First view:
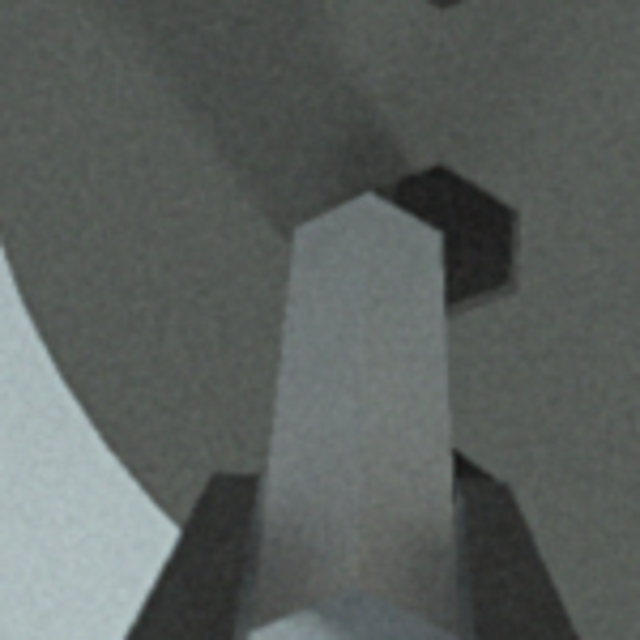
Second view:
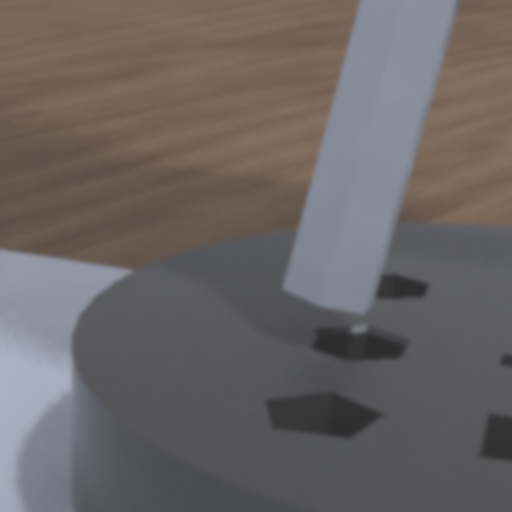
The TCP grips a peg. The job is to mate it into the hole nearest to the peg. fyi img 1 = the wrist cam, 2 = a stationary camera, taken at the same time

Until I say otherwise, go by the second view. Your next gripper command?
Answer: Tilt the peg's rear end 12° to the left and 5° nearer to the camera, pivoting on its tip. Move the peg 4.3 mm to the right and 1.2 mm nearer to the camera. Then guide it straight in.
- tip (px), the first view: (366, 269)
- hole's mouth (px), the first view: (436, 243)
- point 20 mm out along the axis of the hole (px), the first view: (386, 393)
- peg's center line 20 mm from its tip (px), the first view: (362, 399)
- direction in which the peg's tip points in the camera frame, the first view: [0.01, -0.54, 0.84]
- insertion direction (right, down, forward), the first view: [0.20, -0.62, 0.76]
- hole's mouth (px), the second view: (358, 342)
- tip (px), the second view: (327, 297)
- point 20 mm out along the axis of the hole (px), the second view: (369, 190)
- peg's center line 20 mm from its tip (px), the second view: (370, 145)
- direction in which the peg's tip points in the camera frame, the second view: [-0.27, 0.92, 0.29]
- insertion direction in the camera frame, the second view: [-0.06, 0.92, 0.38]
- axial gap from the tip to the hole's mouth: 5.5 mm
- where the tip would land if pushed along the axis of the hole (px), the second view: (325, 337)
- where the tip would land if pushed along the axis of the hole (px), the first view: (380, 232)
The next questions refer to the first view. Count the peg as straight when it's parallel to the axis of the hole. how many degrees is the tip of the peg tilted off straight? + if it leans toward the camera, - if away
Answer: -10°
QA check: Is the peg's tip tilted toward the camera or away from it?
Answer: The tip is tilted 10° away from the camera.
